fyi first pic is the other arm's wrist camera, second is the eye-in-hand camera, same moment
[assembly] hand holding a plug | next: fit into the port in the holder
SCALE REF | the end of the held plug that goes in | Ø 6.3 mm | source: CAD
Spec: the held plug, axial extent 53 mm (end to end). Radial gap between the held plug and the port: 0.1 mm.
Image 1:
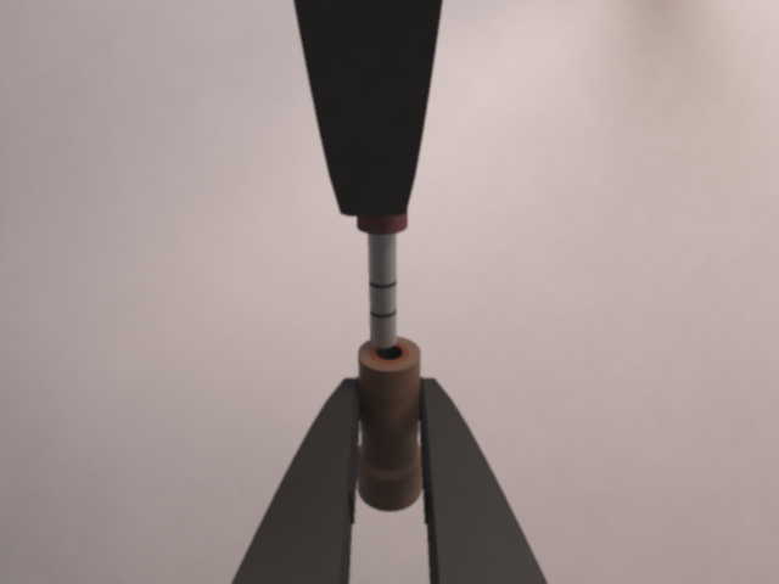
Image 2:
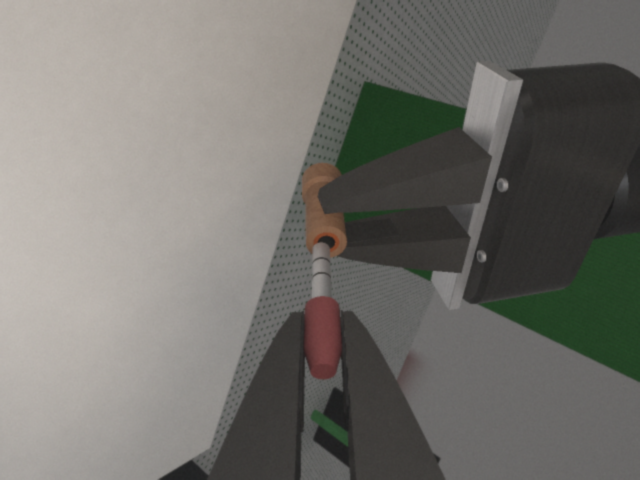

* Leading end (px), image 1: (383, 344)
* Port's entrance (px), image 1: (389, 352)
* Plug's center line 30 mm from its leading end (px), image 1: (382, 226)
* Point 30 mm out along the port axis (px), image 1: (389, 235)
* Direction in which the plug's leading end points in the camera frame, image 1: [0.00, 0.89, 0.45]
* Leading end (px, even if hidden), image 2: (321, 247)
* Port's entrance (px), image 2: (326, 242)
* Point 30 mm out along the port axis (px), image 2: (330, 302)
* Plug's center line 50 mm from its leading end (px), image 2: (323, 361)
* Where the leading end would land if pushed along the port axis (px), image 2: (320, 245)
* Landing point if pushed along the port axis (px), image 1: (383, 348)
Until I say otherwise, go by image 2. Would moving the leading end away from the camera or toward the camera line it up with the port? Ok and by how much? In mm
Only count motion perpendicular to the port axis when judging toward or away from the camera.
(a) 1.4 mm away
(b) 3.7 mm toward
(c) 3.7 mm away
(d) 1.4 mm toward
d
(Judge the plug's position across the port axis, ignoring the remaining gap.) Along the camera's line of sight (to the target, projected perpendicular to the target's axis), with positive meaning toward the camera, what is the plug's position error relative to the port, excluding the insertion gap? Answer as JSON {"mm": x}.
{"mm": -1.4}
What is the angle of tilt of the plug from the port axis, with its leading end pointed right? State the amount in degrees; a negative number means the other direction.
+1
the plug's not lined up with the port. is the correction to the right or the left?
to the right
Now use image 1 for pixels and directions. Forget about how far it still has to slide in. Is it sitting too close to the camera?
No
